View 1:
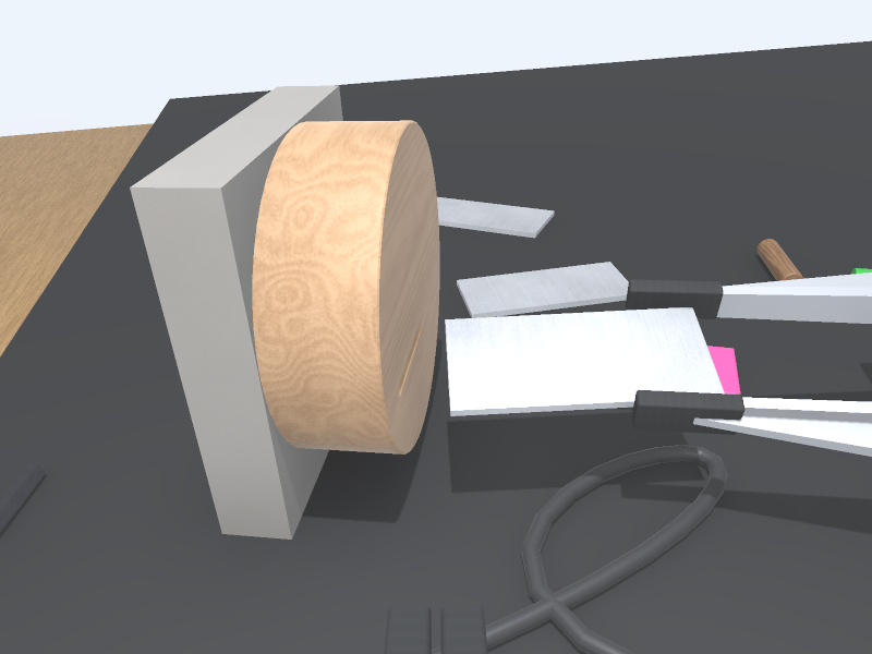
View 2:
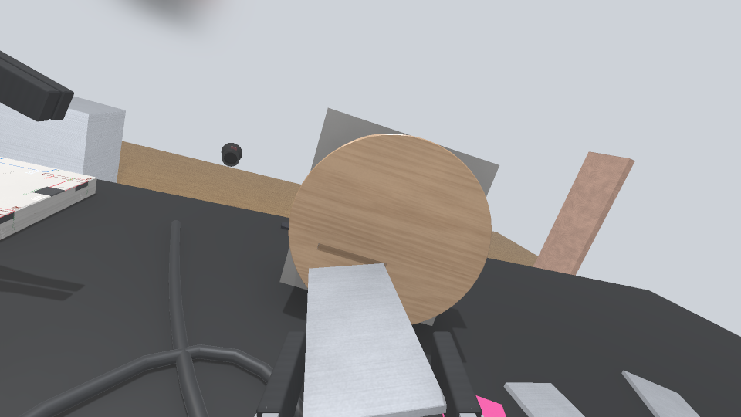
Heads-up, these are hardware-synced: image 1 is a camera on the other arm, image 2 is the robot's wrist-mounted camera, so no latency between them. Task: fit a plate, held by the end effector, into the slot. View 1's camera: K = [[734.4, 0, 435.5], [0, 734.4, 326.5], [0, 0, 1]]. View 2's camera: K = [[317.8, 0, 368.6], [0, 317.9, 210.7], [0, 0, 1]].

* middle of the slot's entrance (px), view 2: (352, 256)
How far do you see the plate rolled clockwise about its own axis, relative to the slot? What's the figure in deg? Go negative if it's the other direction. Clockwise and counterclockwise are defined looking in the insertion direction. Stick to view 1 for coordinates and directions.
-17.9
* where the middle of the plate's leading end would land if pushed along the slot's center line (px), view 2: (348, 258)
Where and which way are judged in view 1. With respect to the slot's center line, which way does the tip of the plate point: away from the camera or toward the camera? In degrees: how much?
8.2 degrees toward
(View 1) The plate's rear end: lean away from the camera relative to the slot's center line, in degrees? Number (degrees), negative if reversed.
+8.2
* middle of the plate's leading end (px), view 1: (447, 365)
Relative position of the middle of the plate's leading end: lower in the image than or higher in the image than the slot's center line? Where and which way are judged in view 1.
lower
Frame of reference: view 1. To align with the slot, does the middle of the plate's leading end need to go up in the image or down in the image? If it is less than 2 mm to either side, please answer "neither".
up
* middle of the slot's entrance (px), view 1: (410, 356)
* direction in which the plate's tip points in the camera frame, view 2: [-0.16, -0.29, 0.94]
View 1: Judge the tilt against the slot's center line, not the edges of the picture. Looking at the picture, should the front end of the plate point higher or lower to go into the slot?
higher
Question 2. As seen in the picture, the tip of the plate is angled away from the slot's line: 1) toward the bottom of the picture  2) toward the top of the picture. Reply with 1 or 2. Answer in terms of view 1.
1
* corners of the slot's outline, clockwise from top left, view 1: (419, 322), (420, 331), (399, 396), (398, 385)
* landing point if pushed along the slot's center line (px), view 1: (410, 364)
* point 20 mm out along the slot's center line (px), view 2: (350, 272)
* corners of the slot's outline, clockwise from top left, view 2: (318, 243), (387, 263), (384, 270), (316, 249)
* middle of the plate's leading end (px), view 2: (346, 268)
